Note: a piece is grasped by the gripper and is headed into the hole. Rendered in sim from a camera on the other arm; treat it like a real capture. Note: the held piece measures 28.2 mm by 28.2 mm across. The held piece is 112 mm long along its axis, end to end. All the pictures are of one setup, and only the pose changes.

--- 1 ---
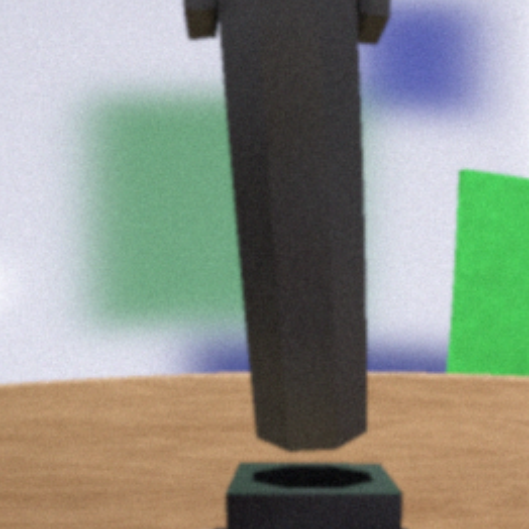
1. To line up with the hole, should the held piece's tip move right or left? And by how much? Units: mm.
0 mm

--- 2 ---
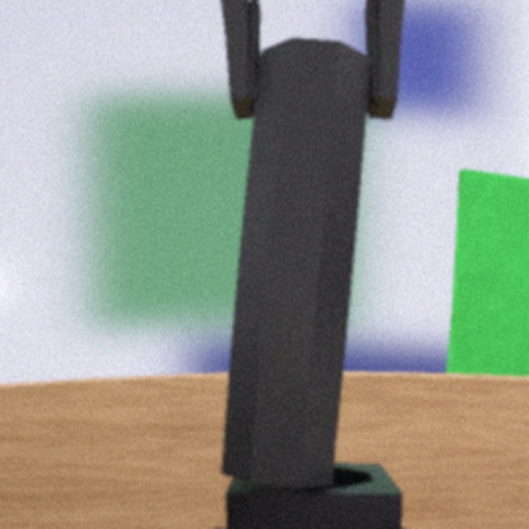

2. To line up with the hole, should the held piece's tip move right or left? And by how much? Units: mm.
Right, 9 mm
